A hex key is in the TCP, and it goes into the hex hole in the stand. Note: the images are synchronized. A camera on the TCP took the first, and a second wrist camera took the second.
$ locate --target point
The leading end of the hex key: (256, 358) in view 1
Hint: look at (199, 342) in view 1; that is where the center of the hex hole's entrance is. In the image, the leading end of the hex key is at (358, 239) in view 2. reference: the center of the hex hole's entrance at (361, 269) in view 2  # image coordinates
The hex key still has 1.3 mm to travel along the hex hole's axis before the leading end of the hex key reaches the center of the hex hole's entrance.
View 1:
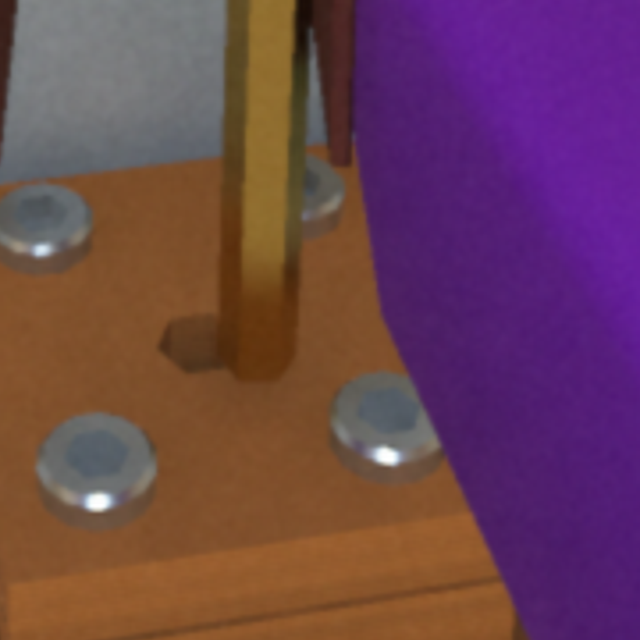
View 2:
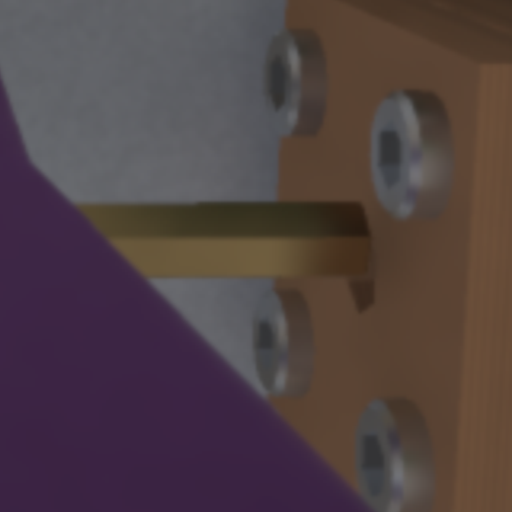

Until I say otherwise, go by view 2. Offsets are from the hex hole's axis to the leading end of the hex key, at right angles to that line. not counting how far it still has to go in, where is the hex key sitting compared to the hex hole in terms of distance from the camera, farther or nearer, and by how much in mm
nearer, 3.7 mm
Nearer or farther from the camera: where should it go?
farther
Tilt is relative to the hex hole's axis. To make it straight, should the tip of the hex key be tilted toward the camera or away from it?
The tip should be tilted 2° toward the camera.
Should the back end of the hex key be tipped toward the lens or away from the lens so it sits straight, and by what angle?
Away from the lens, 2°
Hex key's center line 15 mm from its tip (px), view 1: (264, 142)
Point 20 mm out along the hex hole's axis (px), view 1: (202, 47)
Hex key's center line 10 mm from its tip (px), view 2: (168, 240)
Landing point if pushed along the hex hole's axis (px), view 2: (383, 239)
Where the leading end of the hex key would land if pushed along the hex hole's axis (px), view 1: (256, 376)
